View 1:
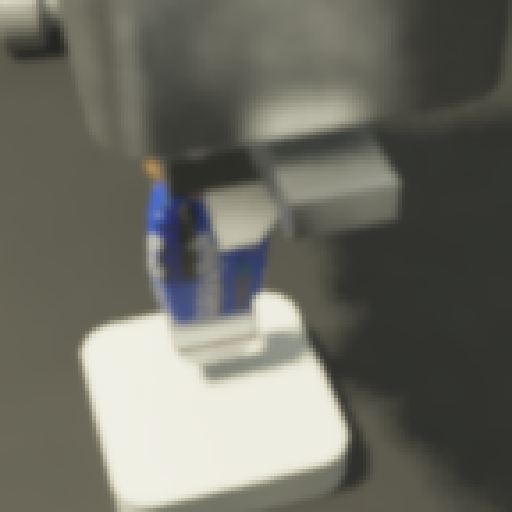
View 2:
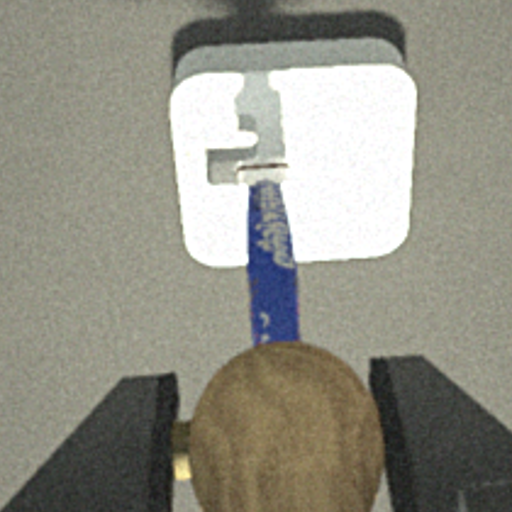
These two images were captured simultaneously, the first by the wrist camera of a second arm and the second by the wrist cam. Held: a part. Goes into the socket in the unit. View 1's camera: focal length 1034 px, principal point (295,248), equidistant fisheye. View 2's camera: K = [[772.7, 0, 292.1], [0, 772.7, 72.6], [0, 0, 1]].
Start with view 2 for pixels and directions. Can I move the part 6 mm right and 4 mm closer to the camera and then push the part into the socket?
No. That move goes the wrong way. Shift the part 6 mm left and 4 mm closer to the camera. Then slide it straight in.
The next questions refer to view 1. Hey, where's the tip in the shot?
(211,344)
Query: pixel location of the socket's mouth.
(222,338)
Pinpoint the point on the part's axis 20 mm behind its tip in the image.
(210,277)
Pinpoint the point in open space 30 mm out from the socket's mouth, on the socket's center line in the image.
(217,237)
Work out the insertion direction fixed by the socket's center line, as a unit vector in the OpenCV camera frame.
[-0.01, 0.71, 0.70]
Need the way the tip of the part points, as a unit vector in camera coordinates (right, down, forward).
[-0.04, 0.71, 0.71]
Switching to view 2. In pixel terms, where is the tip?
(263,184)
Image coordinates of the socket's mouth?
(229,151)
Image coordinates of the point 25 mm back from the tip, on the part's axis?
(271,273)
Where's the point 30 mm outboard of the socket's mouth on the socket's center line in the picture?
(229,255)
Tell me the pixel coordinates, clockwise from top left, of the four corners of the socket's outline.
(199,116), (255,113), (259,184), (206,187)
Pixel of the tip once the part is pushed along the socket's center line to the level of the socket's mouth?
(262,164)
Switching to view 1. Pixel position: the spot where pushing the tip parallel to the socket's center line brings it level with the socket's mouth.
(213,364)
